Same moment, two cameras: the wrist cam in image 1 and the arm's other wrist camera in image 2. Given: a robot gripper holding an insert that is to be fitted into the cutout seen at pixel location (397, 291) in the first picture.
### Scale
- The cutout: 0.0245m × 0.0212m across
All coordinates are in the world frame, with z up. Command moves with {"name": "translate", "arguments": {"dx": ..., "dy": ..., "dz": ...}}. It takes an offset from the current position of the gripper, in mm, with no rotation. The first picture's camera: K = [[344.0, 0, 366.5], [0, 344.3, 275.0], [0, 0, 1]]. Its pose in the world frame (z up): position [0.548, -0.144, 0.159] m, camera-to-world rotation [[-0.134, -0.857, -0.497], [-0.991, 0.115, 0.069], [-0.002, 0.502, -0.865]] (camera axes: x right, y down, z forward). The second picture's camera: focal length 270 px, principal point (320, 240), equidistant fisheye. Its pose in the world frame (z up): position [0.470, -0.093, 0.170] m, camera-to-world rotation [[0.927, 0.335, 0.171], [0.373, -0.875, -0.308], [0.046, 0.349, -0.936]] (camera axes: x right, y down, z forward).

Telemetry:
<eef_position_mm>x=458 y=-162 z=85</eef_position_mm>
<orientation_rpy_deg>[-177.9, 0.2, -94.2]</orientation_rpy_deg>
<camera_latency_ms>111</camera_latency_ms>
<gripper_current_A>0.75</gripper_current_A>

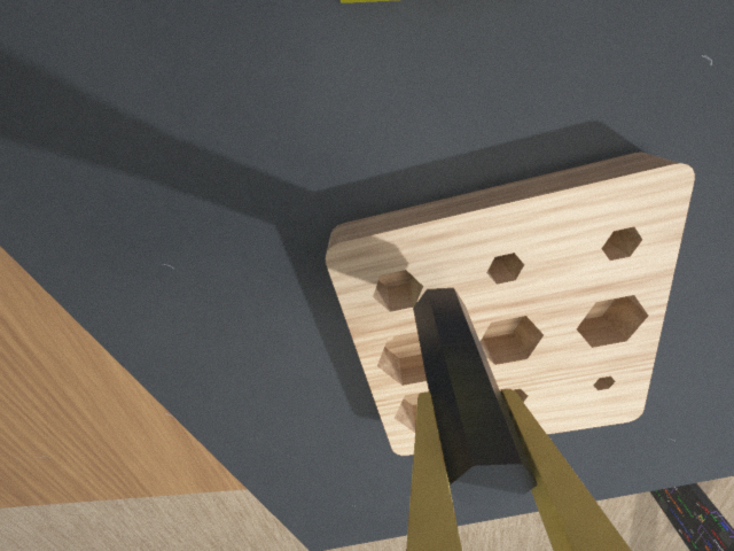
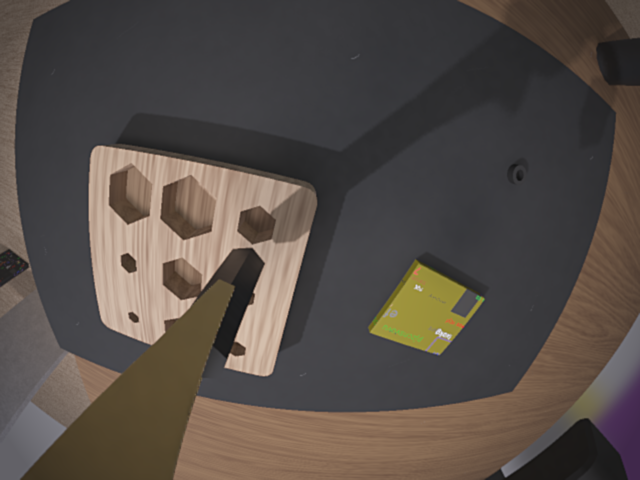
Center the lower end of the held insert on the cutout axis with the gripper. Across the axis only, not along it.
{"name": "translate", "arguments": {"dx": -2, "dy": 16, "dz": 0}}
